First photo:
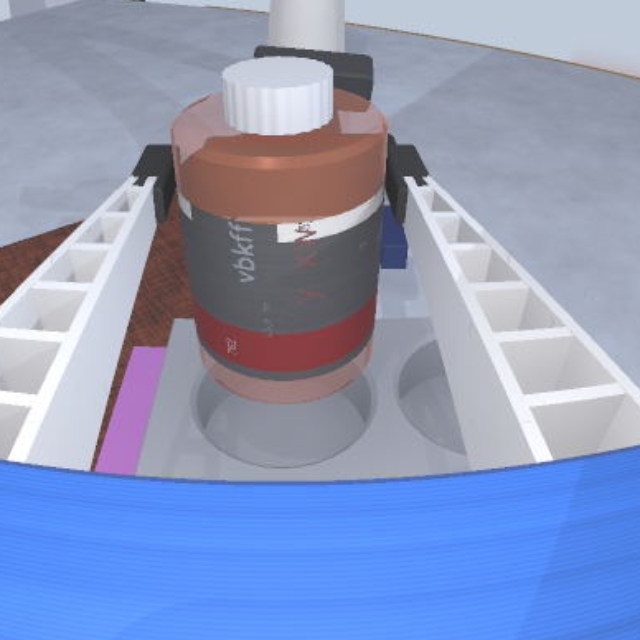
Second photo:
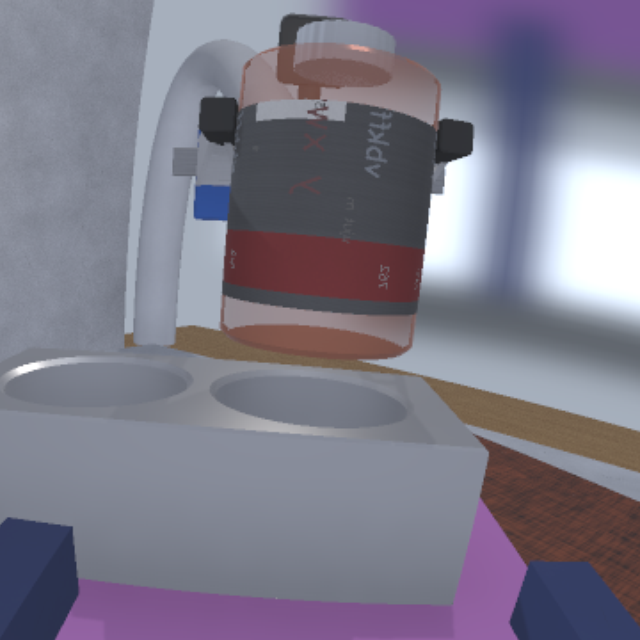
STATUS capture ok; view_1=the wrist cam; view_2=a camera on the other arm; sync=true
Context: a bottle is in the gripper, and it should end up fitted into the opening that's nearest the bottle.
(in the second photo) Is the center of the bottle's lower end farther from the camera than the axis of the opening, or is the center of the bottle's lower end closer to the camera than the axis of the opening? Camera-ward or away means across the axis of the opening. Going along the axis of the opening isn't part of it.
closer
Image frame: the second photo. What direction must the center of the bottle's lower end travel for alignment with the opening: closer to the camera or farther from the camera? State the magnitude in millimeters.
farther, 6 mm
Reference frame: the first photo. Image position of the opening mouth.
(283, 392)
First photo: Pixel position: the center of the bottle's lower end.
(285, 343)
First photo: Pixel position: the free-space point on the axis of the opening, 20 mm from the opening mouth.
(282, 352)
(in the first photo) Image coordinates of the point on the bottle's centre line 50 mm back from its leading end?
(281, 216)
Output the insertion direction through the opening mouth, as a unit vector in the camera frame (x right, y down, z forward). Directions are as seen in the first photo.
[0.03, 0.89, 0.45]
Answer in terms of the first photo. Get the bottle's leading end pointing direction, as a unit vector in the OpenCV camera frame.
[0.03, 0.89, 0.45]
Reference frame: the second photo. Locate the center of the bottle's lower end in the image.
(315, 339)
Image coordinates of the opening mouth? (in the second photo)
(312, 393)
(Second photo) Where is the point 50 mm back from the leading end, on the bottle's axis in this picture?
(332, 173)
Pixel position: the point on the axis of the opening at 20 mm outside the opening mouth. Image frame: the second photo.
(318, 332)
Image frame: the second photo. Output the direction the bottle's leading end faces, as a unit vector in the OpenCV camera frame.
[-0.10, 0.94, 0.32]
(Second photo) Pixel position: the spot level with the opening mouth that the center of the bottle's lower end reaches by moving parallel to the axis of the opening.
(309, 398)
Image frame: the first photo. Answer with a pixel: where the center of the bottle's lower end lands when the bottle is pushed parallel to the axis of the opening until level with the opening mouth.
(286, 381)
